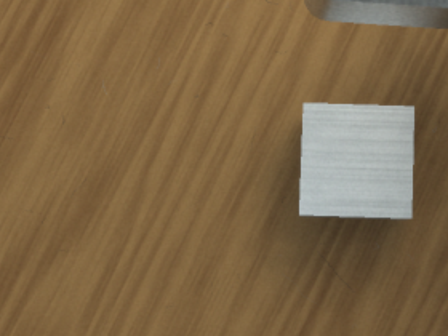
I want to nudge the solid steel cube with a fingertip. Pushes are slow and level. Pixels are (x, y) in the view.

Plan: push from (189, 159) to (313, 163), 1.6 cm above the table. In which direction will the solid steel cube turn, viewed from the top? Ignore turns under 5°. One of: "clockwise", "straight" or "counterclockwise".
straight
